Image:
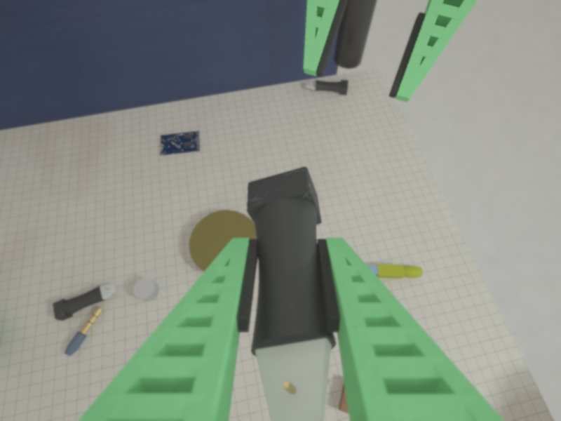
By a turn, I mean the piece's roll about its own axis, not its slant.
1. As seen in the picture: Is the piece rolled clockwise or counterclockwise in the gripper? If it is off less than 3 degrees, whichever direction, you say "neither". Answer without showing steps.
counterclockwise

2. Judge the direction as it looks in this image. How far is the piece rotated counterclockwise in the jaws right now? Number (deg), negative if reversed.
18

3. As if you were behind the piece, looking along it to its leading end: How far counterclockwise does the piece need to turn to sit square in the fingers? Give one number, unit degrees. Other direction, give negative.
-18
